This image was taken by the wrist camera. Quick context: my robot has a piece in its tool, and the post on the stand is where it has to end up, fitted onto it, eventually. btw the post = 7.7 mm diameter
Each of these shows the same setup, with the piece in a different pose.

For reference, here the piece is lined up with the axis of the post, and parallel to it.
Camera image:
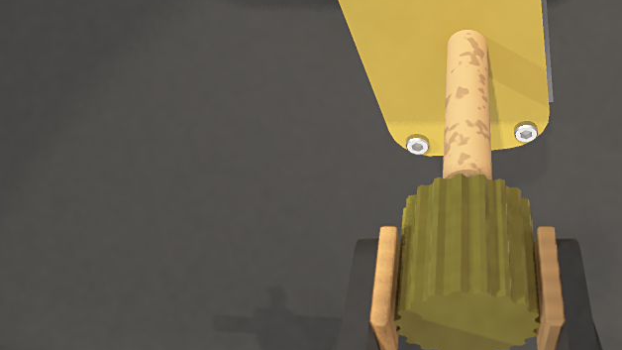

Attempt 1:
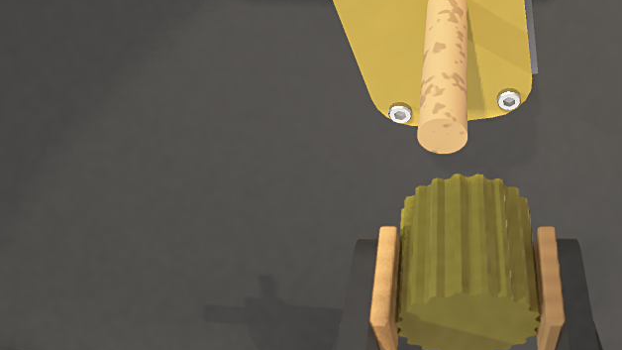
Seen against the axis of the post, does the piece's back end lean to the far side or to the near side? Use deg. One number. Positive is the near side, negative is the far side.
-1

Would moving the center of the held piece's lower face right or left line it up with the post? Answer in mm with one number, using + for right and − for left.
-3.7

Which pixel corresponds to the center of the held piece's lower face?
[465, 214]

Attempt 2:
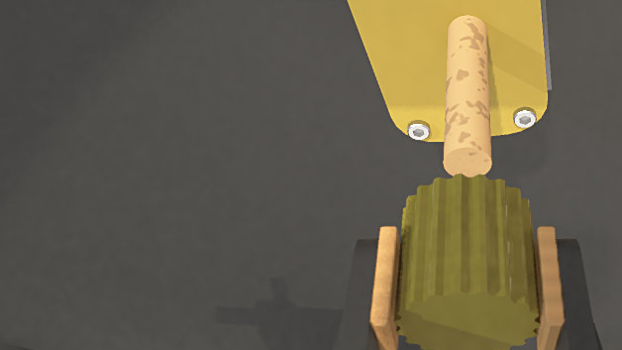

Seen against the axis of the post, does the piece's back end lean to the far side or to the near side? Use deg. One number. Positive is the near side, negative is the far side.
0

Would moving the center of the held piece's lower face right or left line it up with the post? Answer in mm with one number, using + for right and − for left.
0.0

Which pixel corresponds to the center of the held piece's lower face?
[467, 214]

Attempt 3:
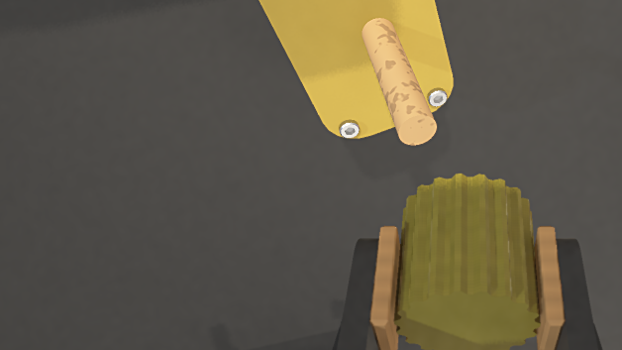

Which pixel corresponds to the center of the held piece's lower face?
[467, 214]

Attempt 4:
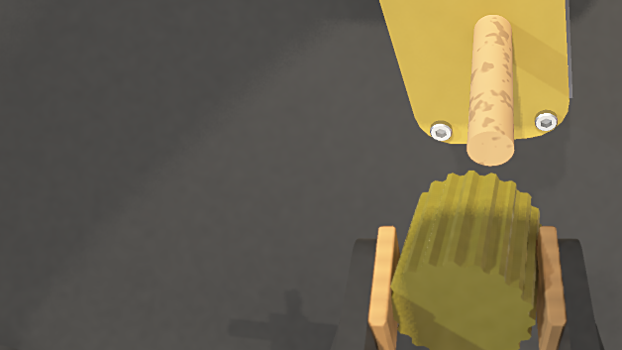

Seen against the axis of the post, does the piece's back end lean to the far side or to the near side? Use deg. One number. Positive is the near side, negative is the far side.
+9

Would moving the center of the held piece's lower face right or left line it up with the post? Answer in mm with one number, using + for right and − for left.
+1.6

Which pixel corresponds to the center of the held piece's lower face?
[477, 221]
